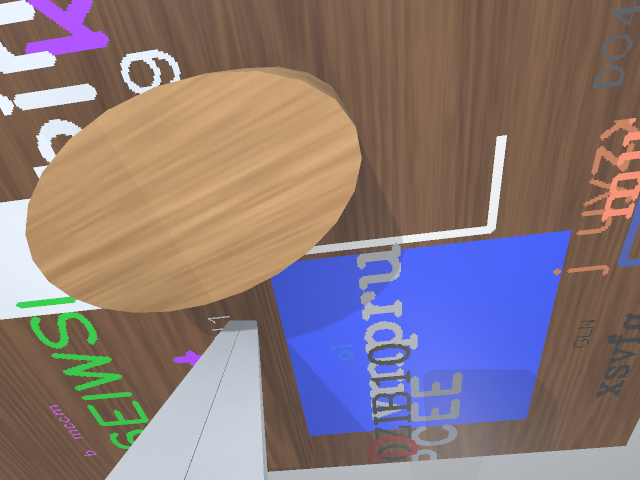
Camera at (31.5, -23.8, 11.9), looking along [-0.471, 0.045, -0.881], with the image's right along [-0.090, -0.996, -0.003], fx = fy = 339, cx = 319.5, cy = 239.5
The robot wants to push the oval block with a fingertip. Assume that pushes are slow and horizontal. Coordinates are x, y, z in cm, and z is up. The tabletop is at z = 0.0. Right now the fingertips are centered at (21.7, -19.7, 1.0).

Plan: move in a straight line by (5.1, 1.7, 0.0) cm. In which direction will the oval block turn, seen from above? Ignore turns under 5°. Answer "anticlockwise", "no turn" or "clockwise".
clockwise
